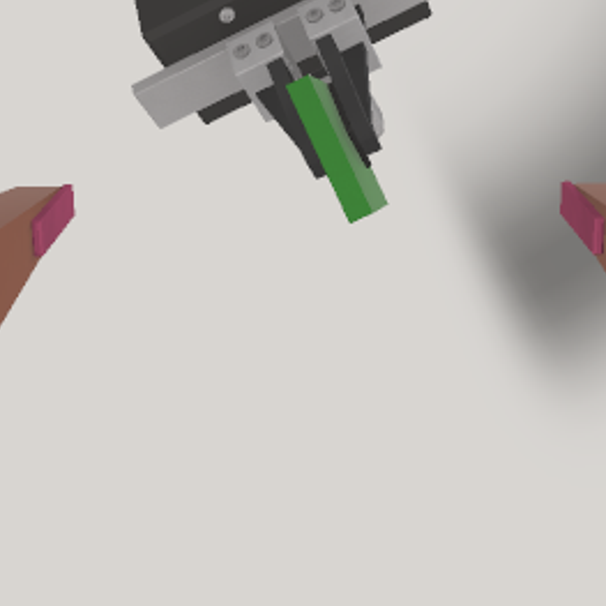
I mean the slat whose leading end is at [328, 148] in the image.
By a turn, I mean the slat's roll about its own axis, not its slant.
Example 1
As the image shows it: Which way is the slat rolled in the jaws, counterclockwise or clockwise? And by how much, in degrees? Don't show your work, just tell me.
0°
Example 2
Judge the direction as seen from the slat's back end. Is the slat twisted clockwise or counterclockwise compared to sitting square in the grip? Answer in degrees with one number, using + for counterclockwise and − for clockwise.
0
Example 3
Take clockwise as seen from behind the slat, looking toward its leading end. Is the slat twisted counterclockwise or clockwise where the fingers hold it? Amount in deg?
0°
